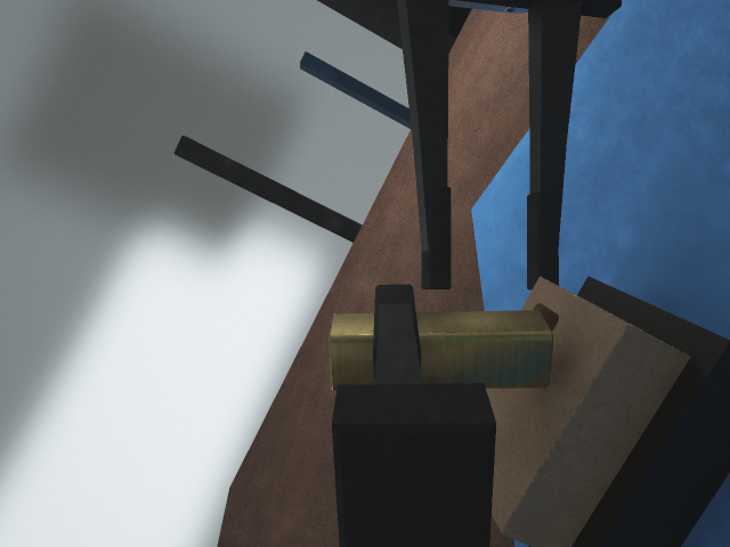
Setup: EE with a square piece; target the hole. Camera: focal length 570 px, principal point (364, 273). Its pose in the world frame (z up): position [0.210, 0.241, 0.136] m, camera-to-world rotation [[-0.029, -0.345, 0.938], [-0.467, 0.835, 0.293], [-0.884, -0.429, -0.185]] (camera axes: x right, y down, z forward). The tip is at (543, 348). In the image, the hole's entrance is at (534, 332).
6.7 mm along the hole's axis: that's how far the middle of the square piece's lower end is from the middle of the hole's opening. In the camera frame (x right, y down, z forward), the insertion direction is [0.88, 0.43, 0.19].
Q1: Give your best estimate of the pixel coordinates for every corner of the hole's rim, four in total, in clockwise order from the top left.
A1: (537, 301), (561, 316), (531, 366), (511, 347)
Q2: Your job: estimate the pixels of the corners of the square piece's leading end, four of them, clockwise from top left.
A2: (538, 309), (553, 334), (549, 388), (534, 359)
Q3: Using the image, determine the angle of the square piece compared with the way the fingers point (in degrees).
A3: 90°
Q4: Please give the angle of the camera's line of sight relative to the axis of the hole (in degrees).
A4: 62°
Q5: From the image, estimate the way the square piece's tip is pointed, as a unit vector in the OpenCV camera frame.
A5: [1.00, -0.02, -0.04]
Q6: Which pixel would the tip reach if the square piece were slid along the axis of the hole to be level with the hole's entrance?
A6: (562, 357)
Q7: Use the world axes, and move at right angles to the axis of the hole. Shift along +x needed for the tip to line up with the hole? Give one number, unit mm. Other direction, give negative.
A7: 21.3
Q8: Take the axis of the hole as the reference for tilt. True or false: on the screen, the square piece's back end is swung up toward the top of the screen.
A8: False
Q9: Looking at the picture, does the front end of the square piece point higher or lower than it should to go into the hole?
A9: higher
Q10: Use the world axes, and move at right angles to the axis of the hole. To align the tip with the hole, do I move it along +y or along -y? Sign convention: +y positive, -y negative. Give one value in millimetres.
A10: 2.7
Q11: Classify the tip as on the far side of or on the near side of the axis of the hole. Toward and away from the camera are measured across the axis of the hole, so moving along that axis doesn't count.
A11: near side
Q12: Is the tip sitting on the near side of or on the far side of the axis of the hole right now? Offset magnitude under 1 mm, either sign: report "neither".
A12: near side
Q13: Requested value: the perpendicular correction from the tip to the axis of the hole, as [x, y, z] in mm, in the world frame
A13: [21.3, 2.7, 0.0]
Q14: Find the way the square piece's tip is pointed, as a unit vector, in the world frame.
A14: [-0.06, -0.50, -0.87]
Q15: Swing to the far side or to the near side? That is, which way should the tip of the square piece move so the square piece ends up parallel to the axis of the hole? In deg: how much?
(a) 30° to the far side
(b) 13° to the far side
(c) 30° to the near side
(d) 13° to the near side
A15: b
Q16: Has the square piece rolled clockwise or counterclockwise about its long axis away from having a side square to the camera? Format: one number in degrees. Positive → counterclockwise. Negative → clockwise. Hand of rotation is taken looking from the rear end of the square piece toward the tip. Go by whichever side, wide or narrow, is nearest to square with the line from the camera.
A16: -28
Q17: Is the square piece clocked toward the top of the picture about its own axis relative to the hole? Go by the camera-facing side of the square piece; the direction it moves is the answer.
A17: no
